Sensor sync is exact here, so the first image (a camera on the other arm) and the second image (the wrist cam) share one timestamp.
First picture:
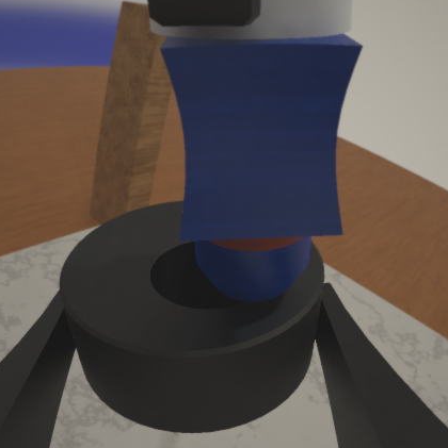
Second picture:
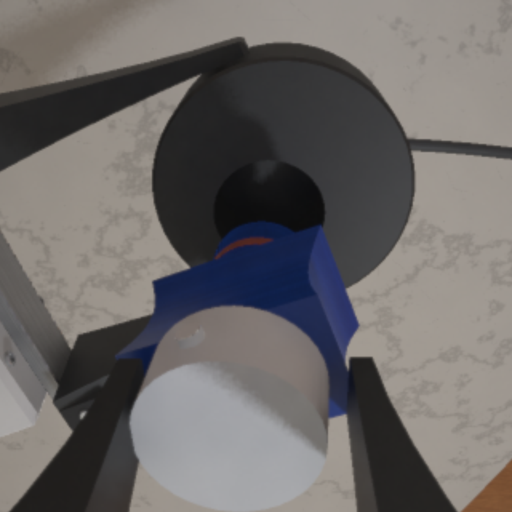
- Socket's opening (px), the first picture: (209, 270)
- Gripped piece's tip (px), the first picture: (252, 273)
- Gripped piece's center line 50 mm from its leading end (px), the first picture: (251, 62)
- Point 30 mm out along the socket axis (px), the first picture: (205, 158)
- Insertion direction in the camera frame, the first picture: [0.02, 0.83, 0.56]
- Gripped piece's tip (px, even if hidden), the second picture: (265, 257)
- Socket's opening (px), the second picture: (269, 213)
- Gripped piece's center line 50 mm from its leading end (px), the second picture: (243, 361)
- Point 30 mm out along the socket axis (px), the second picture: (267, 263)
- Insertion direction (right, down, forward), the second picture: [0.01, -0.49, 0.87]
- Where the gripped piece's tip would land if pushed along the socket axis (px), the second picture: (265, 252)
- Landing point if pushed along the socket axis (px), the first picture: (252, 282)
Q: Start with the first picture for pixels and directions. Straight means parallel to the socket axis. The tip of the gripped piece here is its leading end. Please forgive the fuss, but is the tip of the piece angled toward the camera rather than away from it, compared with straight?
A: No
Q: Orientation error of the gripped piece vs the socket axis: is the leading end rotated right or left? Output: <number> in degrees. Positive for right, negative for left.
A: +1
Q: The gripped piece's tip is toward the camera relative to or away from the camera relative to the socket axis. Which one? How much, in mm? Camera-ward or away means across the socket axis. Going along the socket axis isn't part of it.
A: Toward, 5 mm
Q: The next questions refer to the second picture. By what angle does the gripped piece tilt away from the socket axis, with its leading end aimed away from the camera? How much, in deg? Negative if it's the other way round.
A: 0
